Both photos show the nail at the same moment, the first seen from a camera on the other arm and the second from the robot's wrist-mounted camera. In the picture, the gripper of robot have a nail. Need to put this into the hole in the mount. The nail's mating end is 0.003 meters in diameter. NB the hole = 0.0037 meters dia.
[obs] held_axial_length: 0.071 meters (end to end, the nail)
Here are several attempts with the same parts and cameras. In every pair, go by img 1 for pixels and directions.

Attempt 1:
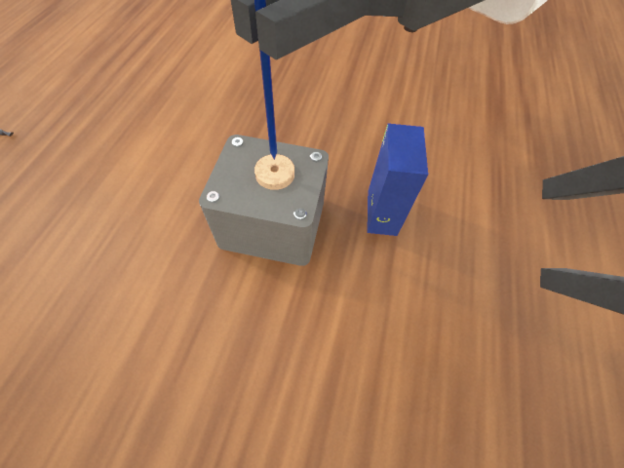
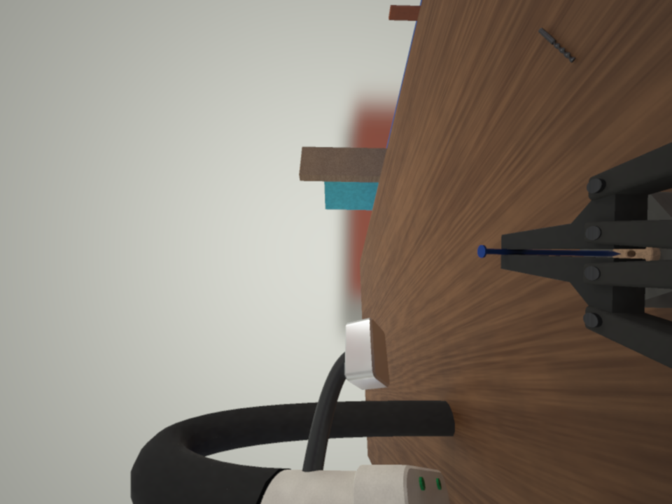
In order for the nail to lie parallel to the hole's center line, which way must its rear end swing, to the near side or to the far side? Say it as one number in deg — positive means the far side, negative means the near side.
0
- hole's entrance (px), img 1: (274, 168)

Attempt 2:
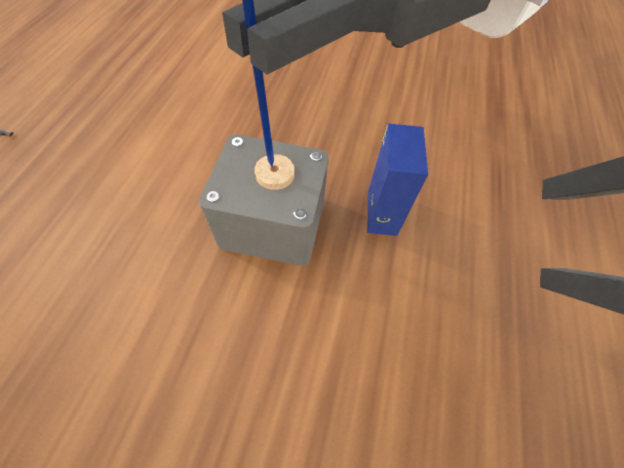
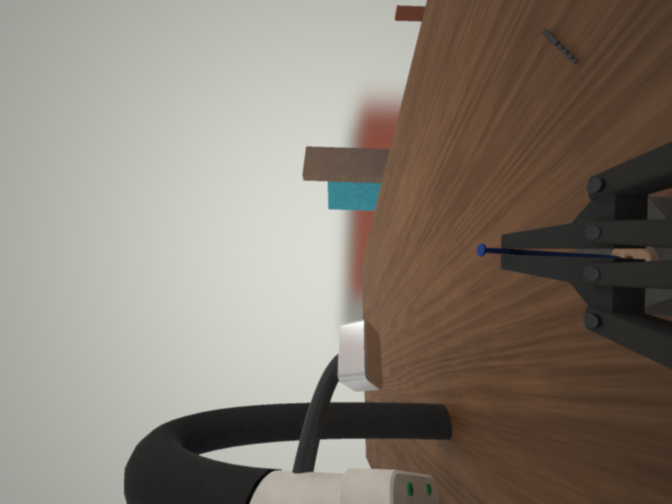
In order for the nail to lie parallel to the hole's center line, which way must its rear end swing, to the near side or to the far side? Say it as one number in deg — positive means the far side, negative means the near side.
-1
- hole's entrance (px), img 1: (274, 168)
